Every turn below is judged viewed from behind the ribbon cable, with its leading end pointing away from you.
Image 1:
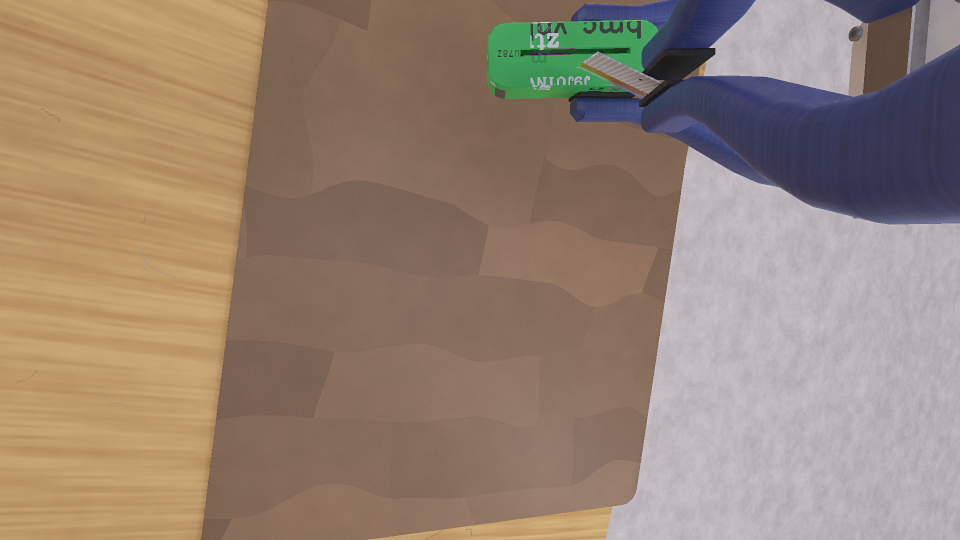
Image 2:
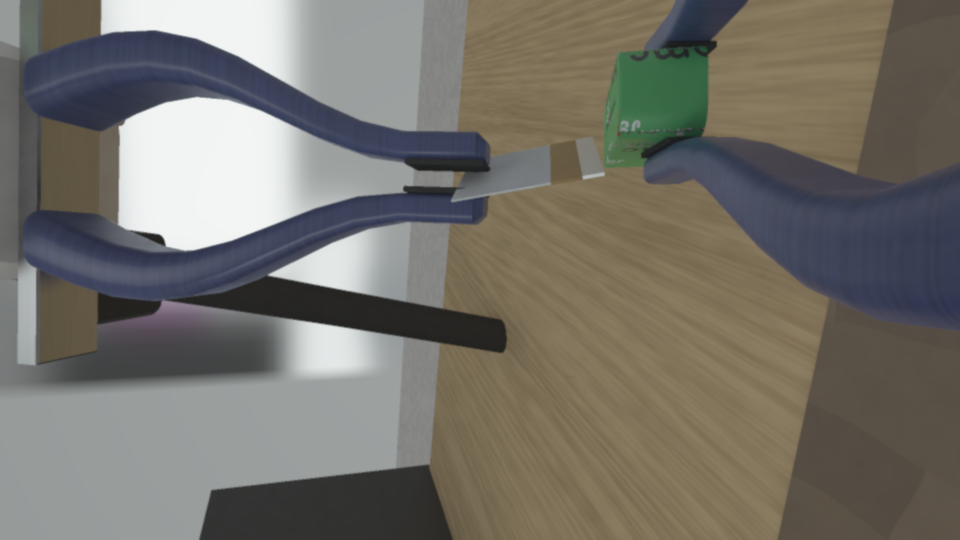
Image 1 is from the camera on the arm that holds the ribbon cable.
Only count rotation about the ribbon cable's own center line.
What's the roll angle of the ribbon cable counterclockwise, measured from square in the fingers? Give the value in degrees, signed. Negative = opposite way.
-25

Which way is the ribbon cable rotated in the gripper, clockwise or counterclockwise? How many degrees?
25° clockwise
